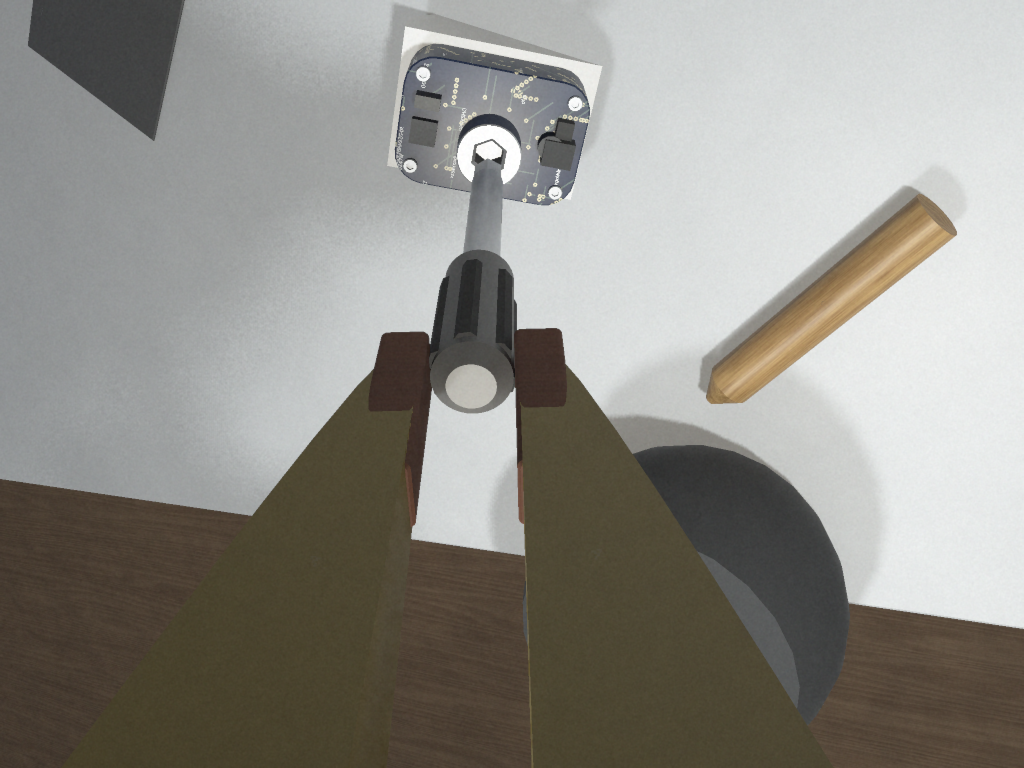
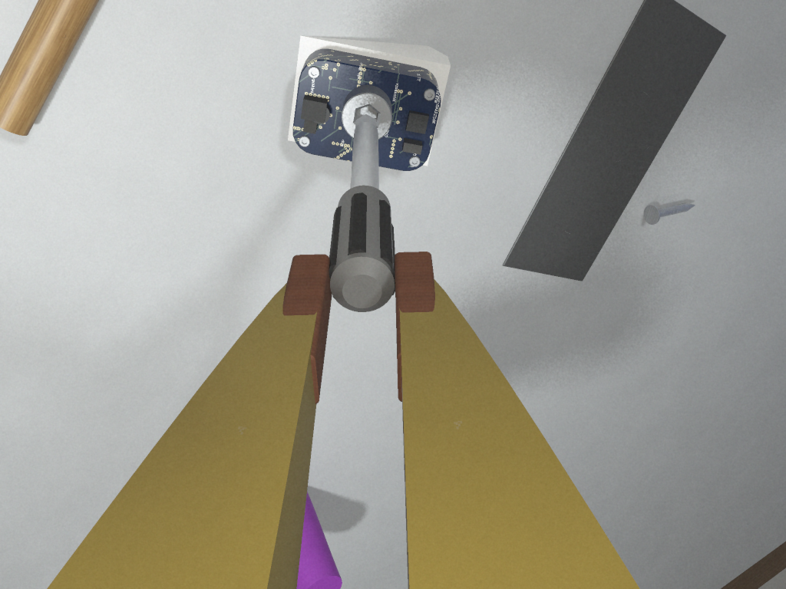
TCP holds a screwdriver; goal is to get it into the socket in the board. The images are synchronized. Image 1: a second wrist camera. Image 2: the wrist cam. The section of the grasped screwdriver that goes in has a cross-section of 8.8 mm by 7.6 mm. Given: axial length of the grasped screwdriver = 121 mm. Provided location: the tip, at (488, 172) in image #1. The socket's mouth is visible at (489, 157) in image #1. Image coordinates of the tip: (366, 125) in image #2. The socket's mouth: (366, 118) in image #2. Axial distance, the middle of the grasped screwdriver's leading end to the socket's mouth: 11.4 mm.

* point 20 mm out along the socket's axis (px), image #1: (488, 178)
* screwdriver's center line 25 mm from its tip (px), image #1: (486, 202)
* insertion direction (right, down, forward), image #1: [-0.01, -0.52, 0.86]
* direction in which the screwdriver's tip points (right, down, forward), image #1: [0.00, -0.51, 0.86]
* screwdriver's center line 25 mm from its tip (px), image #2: (365, 148)
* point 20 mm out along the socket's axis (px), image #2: (365, 134)
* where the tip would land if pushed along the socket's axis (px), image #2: (367, 115)
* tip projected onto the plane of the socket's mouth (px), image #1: (488, 160)
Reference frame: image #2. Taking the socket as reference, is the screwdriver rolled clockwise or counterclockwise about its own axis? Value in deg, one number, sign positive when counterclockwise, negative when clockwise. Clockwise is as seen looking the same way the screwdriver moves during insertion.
12
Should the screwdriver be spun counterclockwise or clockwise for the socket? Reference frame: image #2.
Clockwise
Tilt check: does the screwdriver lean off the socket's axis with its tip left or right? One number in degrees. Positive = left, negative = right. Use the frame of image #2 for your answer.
1
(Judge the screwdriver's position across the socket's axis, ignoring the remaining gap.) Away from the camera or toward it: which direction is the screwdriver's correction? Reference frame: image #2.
Away from the camera.
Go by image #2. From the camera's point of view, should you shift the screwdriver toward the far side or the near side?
The far side
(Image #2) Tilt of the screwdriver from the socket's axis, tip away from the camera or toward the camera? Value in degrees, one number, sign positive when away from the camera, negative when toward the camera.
0
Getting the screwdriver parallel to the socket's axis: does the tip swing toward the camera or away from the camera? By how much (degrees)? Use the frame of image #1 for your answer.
0°
